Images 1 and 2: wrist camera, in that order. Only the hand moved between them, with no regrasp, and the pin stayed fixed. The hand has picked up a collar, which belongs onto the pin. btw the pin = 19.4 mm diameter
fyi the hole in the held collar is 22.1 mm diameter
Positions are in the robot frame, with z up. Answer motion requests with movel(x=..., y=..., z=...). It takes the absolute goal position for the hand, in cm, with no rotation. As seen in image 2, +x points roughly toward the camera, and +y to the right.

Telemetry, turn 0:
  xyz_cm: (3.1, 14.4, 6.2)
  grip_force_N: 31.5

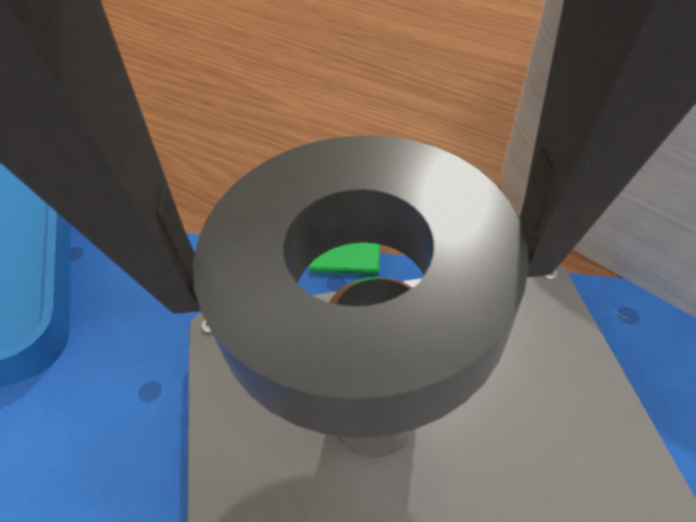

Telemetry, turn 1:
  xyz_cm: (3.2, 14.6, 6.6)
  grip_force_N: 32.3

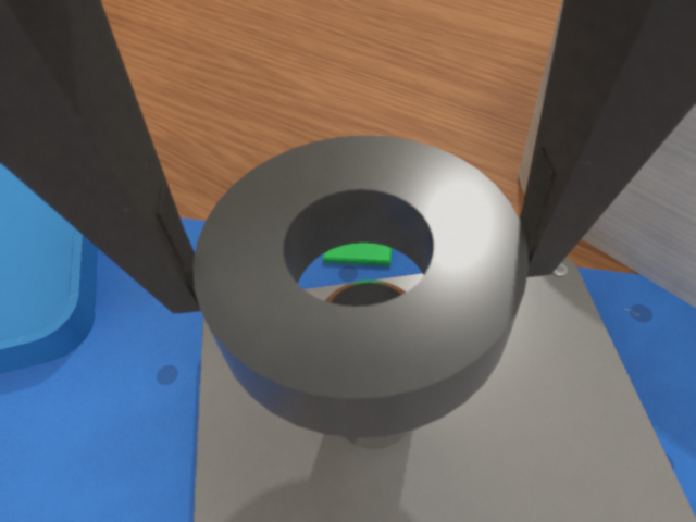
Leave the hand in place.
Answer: movel(x=3.2, y=14.6, z=6.6)
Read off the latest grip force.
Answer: 32.3 N
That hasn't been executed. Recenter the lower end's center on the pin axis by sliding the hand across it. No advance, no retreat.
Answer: movel(x=3.2, y=14.7, z=6.6)
